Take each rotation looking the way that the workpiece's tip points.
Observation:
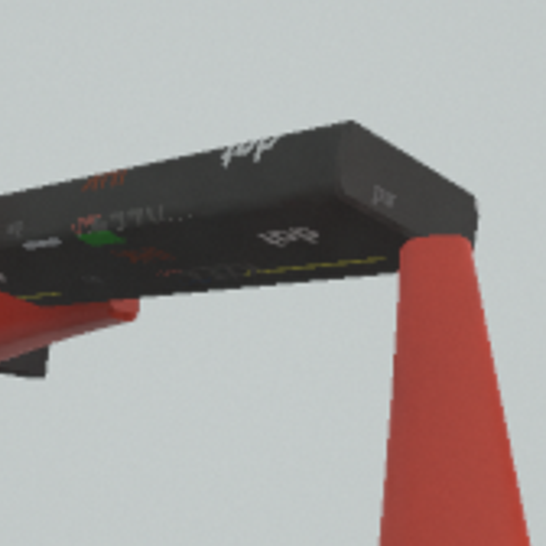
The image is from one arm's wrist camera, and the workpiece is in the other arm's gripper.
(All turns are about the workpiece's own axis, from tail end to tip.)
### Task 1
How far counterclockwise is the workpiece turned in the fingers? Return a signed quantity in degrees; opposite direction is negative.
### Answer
7
